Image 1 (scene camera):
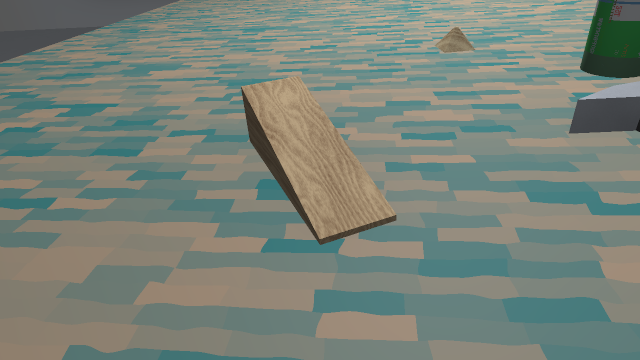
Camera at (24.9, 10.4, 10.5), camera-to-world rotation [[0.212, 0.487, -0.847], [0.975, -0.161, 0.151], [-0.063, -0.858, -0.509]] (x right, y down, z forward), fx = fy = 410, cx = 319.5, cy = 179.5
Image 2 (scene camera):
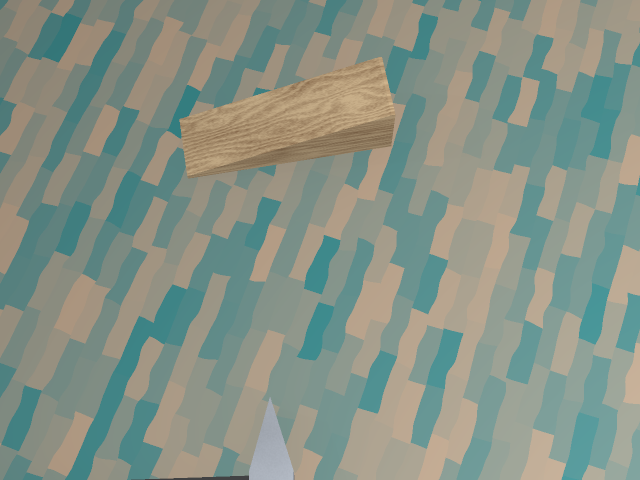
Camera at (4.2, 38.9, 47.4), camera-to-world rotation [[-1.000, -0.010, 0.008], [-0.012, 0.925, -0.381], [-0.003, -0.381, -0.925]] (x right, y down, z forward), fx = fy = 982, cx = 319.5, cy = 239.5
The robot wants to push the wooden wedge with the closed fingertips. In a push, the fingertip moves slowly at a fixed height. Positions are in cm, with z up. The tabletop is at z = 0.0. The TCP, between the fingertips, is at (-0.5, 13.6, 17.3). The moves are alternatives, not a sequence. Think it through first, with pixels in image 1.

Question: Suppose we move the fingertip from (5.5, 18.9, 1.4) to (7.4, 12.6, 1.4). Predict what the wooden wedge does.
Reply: Center of mass: (297, 141)
Path: (406, 125) to (299, 158)
Looking along the push, its line passes 2.2 cm left of the center of mass.
Pushing on the left turns it clockwise.
Answer: It slides, and turns clockwise by about 40° (seen from above).

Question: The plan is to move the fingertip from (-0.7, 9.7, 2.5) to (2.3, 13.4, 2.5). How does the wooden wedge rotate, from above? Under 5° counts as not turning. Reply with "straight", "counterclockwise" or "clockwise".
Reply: Center of mass: (297, 141)
Path: (231, 93) to (296, 100)
Looking along the push, its line passes 2.5 cm left of the center of mass.
Pushing on the left turns it clockwise.
Answer: clockwise
